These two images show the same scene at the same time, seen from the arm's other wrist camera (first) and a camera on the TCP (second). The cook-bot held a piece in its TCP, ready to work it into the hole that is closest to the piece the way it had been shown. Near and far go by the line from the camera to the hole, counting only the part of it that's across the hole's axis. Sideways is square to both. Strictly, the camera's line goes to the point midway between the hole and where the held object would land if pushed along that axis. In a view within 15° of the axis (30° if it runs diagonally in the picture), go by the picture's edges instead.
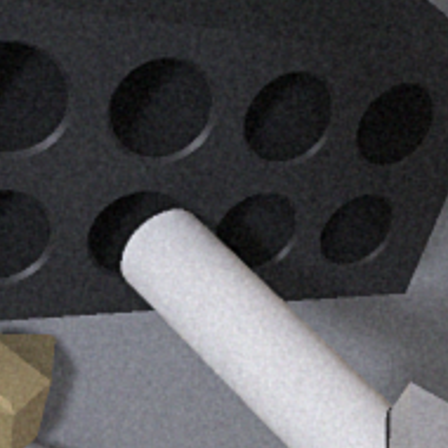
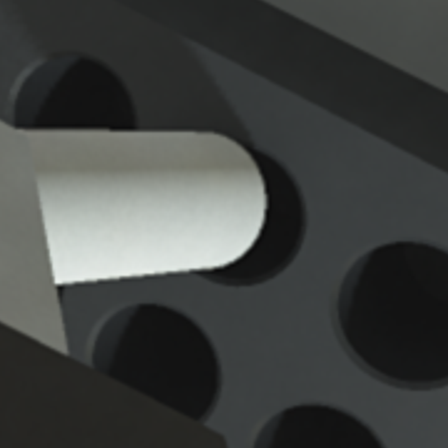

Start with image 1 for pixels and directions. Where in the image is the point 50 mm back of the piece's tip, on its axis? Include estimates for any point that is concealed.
(325, 412)
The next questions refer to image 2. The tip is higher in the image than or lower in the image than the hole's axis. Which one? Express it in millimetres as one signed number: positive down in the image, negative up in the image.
-3.2
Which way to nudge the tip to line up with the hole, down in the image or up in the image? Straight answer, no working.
Down
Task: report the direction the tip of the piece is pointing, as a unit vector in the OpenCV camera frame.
[0.68, 0.01, 0.73]
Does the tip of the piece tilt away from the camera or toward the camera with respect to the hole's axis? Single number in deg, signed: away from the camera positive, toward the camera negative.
-6
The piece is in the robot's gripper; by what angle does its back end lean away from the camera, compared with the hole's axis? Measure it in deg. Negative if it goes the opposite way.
6
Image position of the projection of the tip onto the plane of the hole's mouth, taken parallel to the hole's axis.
(212, 196)
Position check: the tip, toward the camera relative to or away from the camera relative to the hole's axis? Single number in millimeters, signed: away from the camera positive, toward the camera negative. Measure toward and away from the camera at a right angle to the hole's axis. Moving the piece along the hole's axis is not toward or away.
1.0
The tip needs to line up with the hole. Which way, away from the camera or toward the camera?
Toward
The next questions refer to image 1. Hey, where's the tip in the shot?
(158, 246)
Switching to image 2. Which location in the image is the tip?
(207, 199)
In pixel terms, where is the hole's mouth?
(231, 213)
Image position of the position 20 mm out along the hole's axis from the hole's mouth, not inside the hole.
(182, 243)
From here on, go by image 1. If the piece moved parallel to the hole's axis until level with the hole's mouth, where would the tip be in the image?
(154, 239)
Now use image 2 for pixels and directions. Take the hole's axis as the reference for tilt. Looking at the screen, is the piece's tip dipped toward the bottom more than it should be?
Yes
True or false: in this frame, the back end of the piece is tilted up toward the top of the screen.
True
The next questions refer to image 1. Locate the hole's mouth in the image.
(139, 236)
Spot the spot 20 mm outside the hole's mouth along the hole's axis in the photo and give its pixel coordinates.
(179, 300)
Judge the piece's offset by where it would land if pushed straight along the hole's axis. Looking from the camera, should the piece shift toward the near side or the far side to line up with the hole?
Near side
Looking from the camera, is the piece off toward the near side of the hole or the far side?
Far side
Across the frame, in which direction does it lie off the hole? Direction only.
right
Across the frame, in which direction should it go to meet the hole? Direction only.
left
